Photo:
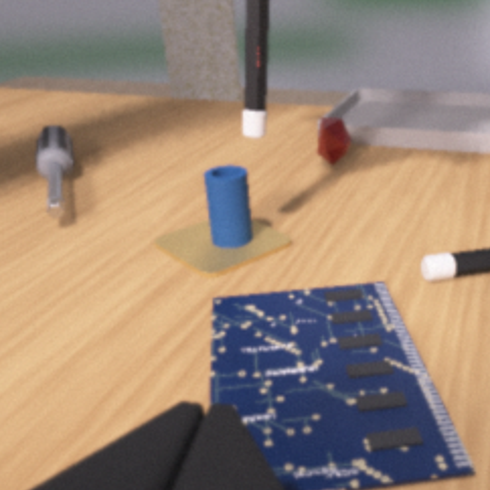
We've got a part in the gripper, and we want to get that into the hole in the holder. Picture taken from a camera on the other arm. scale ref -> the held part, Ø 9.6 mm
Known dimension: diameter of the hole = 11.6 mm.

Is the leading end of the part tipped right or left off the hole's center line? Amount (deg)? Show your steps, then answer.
Leading end at [254, 136]
30 mm back along its center line: [256, 59]
If it were straight, that would be at [248, 59]
The difference has a component of 7.8 px right
At about 2.59 px/mm, that's 7.8 / 2.59 = 3.0 mm
Its rear end leans asin(3.0 / 30) = 6° that way, so its leading end points left
=> Left, 6°

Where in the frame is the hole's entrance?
[225, 172]

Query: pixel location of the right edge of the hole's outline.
[240, 171]

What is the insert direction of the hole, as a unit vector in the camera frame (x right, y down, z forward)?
[0.02, 0.89, 0.47]

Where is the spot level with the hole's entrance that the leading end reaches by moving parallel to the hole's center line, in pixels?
[256, 164]

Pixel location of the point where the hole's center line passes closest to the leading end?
[222, 143]
